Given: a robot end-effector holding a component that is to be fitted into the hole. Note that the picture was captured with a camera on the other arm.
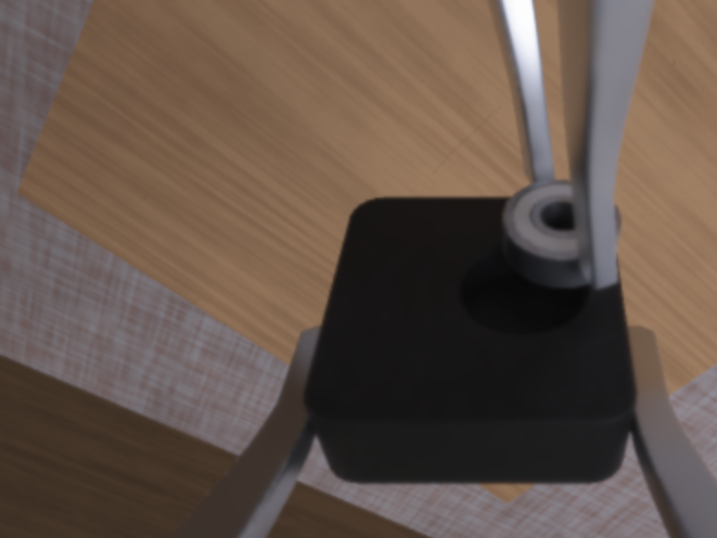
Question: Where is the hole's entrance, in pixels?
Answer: (523, 285)

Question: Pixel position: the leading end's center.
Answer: (559, 245)

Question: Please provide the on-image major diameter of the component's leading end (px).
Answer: 114 px

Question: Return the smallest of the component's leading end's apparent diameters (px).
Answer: 79 px

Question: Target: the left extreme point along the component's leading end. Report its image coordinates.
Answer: (502, 242)

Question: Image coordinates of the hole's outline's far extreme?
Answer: (525, 244)

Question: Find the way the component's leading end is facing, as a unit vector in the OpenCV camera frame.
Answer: [-0.02, 0.61, 0.80]

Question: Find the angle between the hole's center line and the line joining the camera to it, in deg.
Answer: 47 degrees

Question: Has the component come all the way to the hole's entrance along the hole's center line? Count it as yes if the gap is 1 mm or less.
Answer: yes

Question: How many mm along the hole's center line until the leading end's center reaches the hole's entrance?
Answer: 0.8 mm

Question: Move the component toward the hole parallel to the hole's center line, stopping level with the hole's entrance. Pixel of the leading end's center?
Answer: (559, 249)

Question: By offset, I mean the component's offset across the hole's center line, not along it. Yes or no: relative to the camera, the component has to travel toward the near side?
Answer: Yes

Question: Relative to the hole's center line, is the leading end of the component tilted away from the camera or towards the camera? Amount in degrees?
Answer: away, 4 degrees

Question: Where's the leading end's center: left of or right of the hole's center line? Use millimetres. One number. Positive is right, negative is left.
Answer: +5.7

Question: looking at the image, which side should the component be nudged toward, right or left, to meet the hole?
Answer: left

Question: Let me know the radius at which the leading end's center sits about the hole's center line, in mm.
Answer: 10.7 mm
